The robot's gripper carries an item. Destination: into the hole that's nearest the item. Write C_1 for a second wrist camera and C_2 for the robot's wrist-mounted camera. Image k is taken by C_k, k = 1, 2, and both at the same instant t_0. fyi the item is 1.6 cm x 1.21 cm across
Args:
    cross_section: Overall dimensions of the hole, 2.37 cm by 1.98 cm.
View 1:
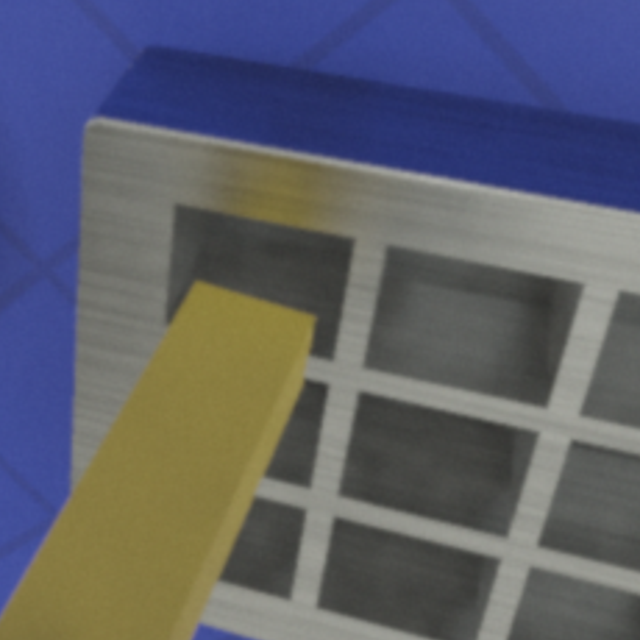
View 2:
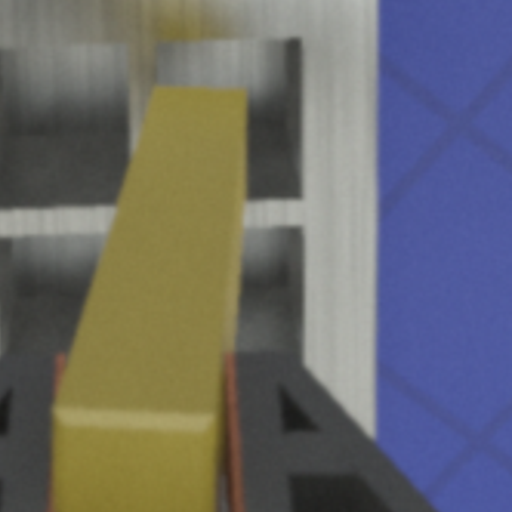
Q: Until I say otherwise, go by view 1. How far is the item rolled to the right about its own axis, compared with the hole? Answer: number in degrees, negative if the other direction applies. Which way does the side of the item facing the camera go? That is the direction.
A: 2
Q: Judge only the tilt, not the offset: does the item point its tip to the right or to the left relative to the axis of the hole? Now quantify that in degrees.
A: right, 4°
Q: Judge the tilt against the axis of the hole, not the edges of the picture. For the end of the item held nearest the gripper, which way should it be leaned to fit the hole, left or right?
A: right
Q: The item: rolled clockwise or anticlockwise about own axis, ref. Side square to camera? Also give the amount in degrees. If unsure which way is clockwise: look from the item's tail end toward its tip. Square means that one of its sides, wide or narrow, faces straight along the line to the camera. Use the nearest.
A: anticlockwise, 13°
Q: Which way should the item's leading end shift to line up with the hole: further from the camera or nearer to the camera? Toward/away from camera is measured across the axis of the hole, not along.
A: nearer
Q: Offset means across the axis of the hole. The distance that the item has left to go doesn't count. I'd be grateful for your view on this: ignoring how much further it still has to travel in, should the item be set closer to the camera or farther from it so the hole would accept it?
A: closer
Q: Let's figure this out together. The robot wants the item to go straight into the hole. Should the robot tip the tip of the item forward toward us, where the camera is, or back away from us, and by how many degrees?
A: Back away from us, 7 degrees.
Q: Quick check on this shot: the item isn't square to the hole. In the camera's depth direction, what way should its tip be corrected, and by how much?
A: Away from the camera, 7°
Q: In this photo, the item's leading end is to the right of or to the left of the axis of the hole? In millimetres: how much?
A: right, 2 mm
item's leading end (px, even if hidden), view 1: [251, 329]
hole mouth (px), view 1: [255, 283]
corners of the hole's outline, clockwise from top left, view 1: [174, 202], [356, 238], [333, 361], [164, 324]
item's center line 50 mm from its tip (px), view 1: [100, 627]
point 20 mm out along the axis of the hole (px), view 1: [221, 371]
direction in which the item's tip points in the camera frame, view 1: [0.42, -0.56, 0.72]
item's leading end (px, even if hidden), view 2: [200, 143]
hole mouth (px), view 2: [230, 122]
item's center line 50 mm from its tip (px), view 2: [167, 324]
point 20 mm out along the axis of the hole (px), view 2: [241, 192]
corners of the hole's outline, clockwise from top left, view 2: [155, 42], [302, 37], [304, 199], [160, 205]
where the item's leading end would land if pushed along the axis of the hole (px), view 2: [199, 129]
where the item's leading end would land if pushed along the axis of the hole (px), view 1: [258, 311]
